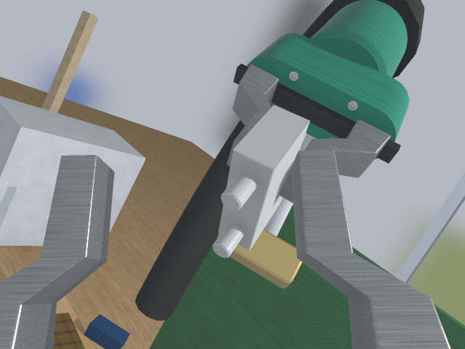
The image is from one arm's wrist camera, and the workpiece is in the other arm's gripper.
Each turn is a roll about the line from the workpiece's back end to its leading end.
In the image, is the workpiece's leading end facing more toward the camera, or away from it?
Toward
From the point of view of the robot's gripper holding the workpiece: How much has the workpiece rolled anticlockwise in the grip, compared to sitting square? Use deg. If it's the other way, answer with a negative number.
-5
